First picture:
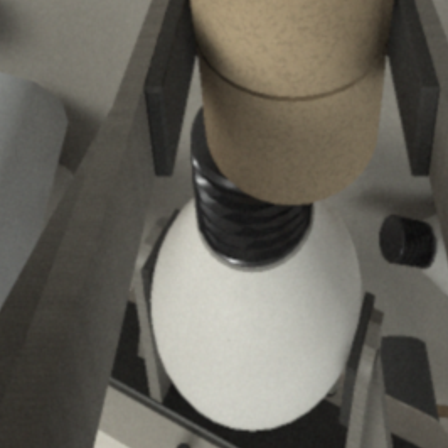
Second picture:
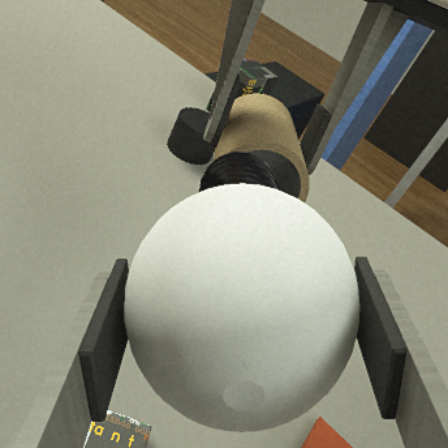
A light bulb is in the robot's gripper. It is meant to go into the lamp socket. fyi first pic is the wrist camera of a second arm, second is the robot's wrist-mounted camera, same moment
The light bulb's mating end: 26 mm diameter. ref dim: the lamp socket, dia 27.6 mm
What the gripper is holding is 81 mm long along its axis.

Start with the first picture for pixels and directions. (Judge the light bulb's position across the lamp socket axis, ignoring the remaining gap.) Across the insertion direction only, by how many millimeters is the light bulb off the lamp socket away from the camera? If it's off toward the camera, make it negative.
+0.8 mm
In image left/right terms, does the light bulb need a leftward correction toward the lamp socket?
No
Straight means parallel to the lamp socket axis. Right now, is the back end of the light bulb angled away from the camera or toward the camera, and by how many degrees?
Toward the camera, 3 degrees
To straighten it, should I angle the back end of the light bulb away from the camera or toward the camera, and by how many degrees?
Away from the camera, 3 degrees
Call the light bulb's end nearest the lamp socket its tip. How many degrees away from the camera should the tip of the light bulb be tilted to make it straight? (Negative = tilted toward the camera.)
-3°
